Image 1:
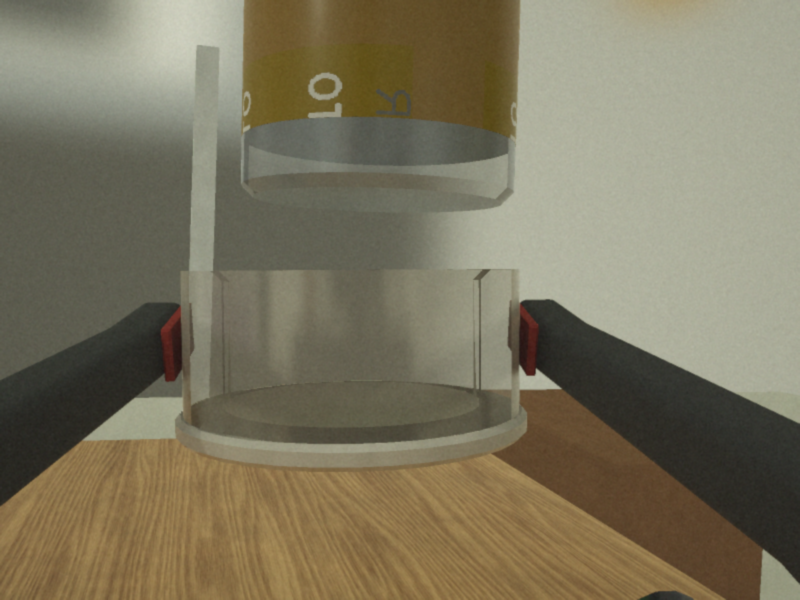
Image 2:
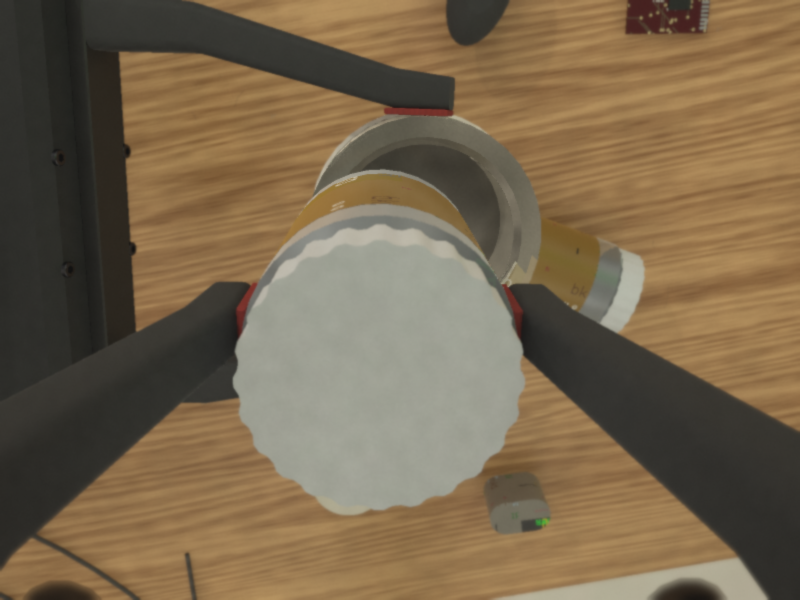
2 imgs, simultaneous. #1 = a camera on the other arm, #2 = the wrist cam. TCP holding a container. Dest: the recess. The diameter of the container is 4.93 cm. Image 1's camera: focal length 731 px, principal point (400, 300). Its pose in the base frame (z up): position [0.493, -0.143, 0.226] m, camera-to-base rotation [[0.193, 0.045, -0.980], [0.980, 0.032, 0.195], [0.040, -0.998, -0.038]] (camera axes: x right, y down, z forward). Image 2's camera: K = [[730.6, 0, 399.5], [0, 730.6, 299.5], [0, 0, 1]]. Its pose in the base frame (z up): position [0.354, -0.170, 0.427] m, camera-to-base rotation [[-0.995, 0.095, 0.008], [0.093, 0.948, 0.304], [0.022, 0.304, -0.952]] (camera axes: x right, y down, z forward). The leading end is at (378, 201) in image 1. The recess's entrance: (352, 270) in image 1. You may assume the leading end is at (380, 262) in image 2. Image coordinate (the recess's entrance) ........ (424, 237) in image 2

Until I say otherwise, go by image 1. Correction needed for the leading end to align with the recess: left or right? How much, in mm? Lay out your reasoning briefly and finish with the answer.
Leading end at (378, 201), recess at (352, 270)
Gap along the axis ≈ 12.5 mm
Pushed straight in, it lands at (378, 269)
Its miss has a component of 26.1 px right
Scale that way ≈ 5.21 px/mm
Offset = 26.1 / 5.21 = 5.0 mm
So: 5.0 mm left
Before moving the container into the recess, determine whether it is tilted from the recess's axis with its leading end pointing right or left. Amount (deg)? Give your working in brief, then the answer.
Leading end at (378, 201)
30 mm back along its center line: (382, 36)
If it were straight, that would be at (376, 36)
The difference has a component of 5.3 px right
At about 5.5 px/mm, that's 5.3 / 5.5 = 1.0 mm
Its rear end leans asin(1.0 / 30) = 2° that way, so its leading end points left
So: 2° left
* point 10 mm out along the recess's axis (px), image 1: (352, 220)
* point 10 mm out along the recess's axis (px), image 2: (426, 244)
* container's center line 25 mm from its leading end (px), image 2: (380, 288)
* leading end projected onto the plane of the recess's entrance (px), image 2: (380, 252)
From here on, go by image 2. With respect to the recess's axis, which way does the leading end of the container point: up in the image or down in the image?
up
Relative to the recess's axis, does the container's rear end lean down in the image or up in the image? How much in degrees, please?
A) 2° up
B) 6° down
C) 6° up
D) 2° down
D
